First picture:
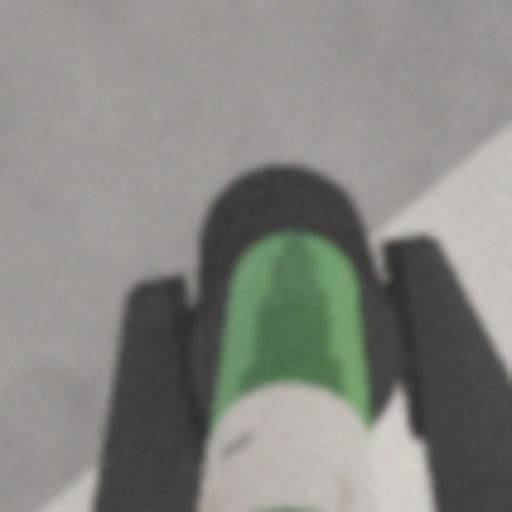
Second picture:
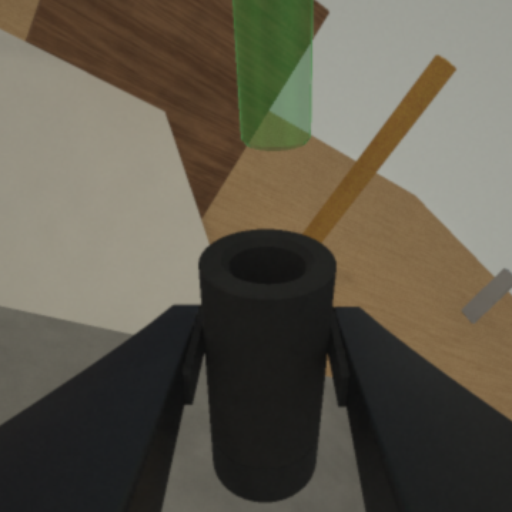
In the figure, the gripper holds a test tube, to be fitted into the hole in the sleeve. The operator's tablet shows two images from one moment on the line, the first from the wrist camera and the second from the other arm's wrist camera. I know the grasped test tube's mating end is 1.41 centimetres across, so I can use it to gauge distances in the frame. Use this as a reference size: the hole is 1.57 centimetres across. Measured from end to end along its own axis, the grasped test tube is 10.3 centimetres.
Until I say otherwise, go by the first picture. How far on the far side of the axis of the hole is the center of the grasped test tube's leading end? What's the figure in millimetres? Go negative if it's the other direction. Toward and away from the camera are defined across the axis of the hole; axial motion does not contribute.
-15
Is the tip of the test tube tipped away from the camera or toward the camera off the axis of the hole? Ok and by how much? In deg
Toward, 1°
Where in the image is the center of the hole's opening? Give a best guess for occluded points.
(297, 361)
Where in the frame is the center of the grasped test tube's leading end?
(294, 291)
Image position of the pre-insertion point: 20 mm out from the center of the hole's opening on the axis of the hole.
(303, 414)
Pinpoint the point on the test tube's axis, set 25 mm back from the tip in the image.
(293, 362)
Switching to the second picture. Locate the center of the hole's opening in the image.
(267, 258)
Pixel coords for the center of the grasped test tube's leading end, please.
(276, 140)
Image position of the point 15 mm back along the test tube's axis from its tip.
(274, 60)
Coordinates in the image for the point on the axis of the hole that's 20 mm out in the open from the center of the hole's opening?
(269, 160)
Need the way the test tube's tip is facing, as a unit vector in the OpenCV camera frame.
[0.03, 0.83, 0.55]
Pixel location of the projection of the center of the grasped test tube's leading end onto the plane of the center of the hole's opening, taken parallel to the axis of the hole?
(274, 226)
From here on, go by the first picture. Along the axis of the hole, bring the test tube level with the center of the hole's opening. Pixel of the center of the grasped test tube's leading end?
(288, 250)
